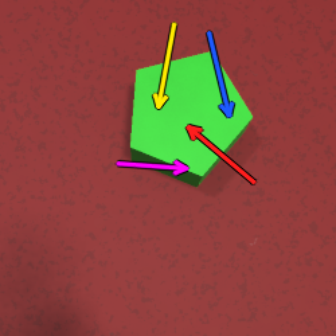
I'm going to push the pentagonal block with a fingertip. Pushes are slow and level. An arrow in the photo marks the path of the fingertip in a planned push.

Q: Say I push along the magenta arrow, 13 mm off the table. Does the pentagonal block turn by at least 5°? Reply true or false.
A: true
